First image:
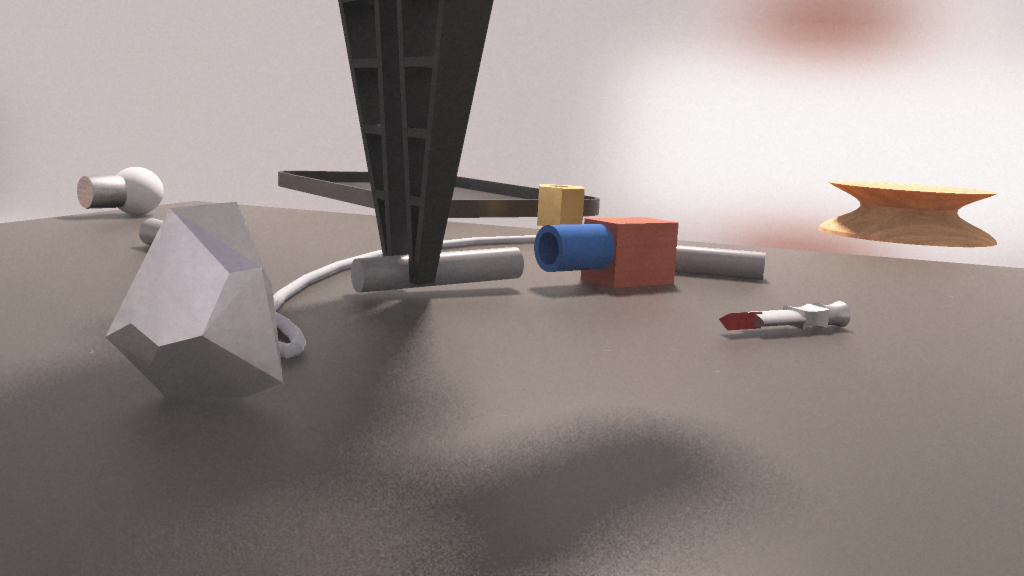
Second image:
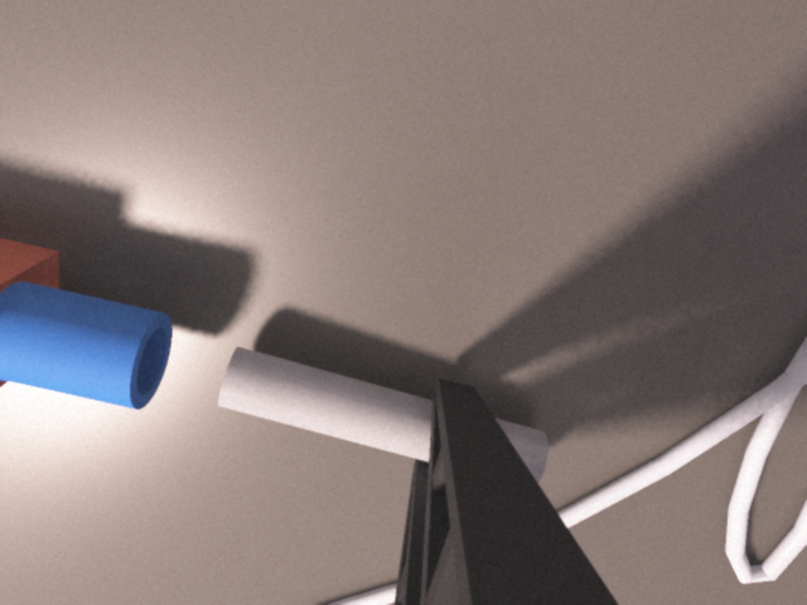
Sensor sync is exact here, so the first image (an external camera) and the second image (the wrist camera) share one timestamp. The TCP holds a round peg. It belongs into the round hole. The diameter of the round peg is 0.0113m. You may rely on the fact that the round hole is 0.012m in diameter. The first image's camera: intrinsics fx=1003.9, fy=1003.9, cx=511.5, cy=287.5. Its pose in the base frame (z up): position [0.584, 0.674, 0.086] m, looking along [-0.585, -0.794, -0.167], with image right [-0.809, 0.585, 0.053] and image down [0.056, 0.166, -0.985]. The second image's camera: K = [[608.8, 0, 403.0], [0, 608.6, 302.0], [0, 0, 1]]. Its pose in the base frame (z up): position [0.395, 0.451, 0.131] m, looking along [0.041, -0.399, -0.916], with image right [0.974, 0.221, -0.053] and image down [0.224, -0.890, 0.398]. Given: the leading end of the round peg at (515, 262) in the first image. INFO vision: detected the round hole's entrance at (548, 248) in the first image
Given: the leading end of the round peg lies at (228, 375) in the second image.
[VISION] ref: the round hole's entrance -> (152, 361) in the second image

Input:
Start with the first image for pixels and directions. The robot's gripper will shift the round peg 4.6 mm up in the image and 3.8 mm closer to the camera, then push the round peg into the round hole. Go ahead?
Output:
No. Swing the round peg's tail end 5 degrees closer to the camera, pivoting on its tip. Then make that move, and guide it straight in.
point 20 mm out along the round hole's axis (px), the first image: (503, 250)
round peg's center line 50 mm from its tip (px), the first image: (387, 273)
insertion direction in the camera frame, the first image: [0.81, -0.06, 0.58]
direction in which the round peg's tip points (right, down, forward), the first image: [0.86, -0.08, 0.51]
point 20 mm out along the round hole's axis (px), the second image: (265, 386)
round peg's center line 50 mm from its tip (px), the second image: (483, 445)
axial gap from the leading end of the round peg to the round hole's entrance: 12.1 mm
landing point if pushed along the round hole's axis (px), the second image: (163, 361)
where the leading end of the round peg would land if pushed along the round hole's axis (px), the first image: (542, 261)
